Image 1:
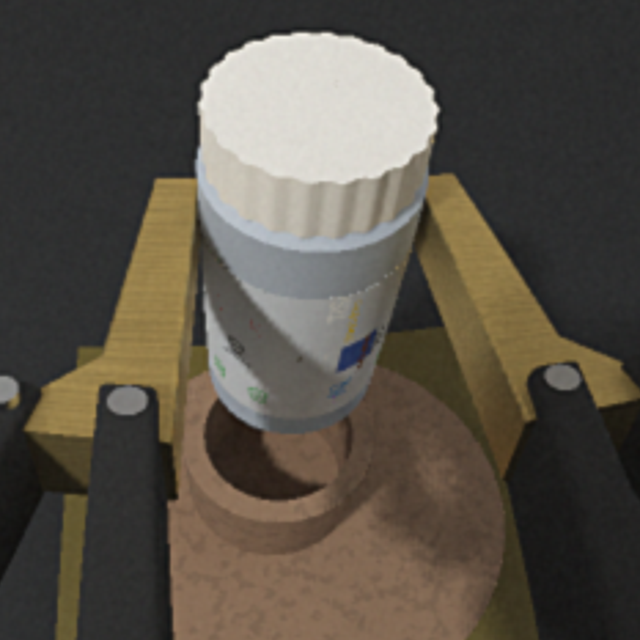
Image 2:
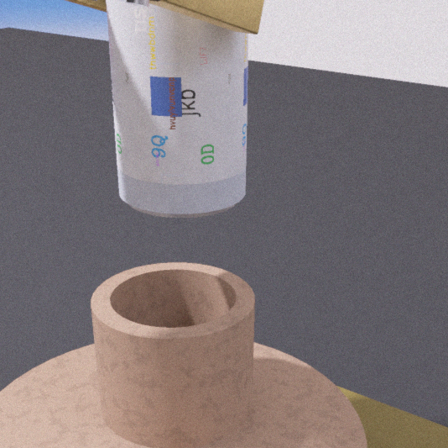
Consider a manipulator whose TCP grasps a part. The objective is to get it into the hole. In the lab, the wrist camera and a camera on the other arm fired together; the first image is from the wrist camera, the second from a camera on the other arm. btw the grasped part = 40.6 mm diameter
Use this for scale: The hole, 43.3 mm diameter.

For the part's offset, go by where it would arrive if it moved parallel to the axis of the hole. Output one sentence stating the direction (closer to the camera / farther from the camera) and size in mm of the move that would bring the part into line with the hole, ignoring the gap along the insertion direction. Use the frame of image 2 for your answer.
Move it 2.1 mm closer to the camera.
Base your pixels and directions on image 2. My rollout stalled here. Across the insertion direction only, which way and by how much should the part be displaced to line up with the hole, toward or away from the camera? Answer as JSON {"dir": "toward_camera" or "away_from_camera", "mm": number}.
{"dir": "toward_camera", "mm": 2.1}
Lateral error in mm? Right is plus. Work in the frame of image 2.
4.0 mm
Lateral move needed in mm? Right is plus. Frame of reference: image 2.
-4.0 mm
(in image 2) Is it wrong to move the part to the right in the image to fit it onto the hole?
Yes
